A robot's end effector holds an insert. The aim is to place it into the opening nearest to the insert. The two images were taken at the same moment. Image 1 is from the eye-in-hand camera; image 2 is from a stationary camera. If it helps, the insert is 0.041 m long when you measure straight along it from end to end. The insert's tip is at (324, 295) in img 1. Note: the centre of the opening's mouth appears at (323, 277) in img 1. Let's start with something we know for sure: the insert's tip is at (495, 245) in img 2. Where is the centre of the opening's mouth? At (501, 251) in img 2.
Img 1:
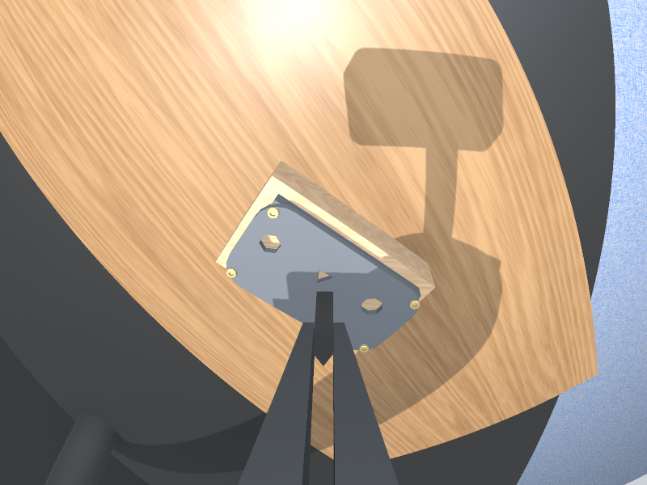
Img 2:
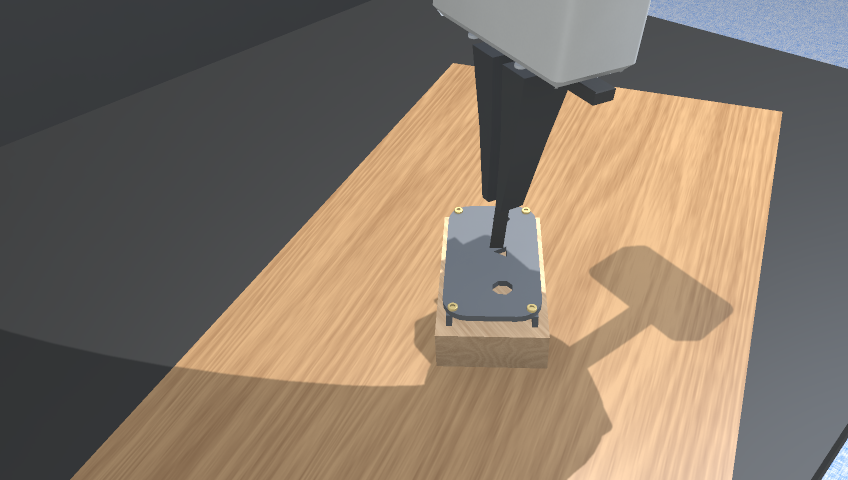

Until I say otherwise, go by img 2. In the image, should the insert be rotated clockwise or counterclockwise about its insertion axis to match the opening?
clockwise
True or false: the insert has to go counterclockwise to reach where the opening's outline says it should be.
False.
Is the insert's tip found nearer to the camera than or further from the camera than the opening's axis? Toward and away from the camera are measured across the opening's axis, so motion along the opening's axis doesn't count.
Nearer
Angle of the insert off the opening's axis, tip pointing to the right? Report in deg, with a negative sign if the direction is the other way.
-6
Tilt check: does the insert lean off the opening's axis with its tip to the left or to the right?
Left
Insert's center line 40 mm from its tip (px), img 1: (323, 355)
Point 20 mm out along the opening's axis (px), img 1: (320, 305)
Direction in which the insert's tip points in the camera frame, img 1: [0.00, -0.42, 0.91]
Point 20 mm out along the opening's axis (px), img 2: (502, 222)
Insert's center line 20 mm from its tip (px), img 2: (500, 215)
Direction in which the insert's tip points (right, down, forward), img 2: [-0.05, 0.78, 0.62]
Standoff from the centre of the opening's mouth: 7 mm
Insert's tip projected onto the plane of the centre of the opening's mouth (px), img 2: (495, 255)
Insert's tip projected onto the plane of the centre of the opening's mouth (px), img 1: (325, 286)
